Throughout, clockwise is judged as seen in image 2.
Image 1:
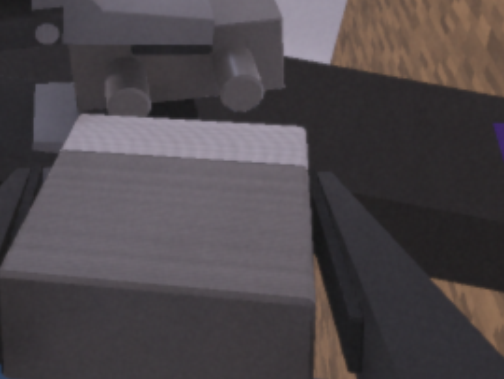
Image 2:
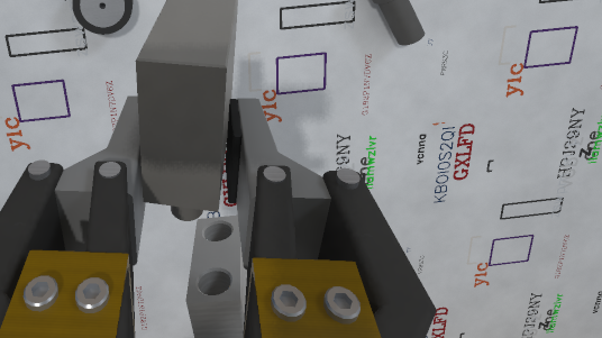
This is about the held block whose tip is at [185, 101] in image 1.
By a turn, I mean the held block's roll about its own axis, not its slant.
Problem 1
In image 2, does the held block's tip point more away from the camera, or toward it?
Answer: Away

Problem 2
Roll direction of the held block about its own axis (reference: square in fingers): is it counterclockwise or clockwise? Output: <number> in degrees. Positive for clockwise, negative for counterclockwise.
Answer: 7

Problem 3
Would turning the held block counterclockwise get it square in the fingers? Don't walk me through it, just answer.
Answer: Yes
